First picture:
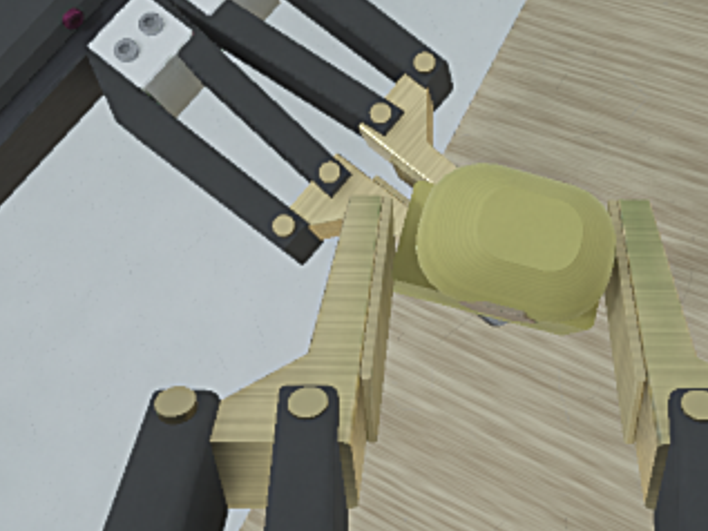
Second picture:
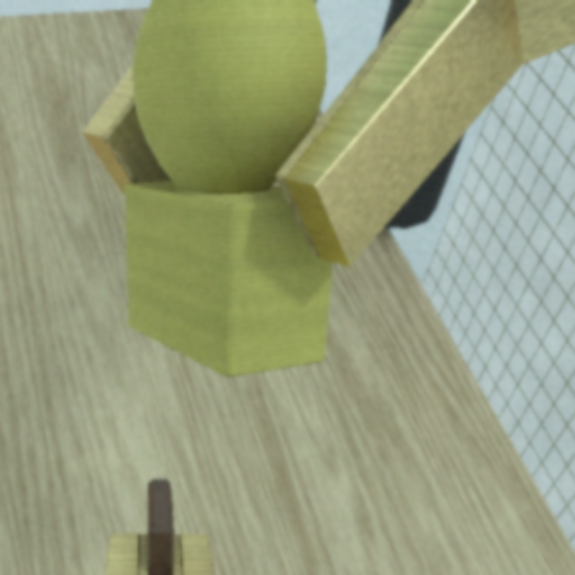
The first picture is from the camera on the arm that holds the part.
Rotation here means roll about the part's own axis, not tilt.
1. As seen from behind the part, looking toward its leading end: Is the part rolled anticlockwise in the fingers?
No
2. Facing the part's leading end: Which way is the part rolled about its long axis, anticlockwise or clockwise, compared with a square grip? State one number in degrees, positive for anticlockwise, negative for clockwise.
14
